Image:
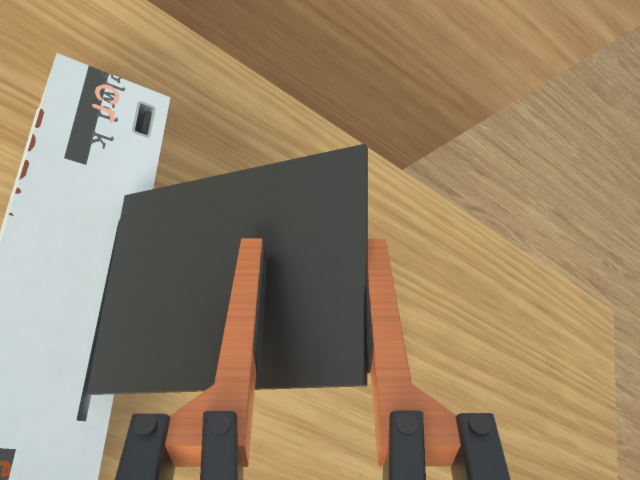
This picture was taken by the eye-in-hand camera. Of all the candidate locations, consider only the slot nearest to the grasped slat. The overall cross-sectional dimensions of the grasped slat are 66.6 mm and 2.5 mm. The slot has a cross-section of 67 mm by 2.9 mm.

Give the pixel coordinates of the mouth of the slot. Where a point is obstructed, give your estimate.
(103, 313)
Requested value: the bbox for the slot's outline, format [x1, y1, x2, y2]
[76, 219, 127, 421]
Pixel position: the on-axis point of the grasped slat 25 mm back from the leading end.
(171, 280)
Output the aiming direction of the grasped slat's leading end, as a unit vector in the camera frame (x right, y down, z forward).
[-0.91, 0.13, 0.40]
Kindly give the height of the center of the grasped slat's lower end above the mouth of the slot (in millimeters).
4 mm
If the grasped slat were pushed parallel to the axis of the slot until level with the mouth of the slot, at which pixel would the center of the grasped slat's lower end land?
(105, 291)
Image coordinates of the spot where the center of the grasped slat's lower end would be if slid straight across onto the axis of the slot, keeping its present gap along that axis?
(106, 310)
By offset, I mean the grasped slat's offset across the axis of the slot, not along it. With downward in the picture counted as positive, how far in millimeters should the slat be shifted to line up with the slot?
+7 mm
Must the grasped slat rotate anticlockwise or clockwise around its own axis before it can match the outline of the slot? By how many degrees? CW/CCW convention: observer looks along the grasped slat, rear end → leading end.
clockwise, 1°
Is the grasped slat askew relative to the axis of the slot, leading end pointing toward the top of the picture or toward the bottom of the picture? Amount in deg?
up, 1°
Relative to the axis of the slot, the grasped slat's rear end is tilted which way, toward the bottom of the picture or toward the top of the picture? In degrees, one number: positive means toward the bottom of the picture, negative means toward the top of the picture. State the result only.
1
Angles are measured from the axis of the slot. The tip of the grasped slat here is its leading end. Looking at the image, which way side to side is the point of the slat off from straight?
Left
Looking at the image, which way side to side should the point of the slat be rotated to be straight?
Right
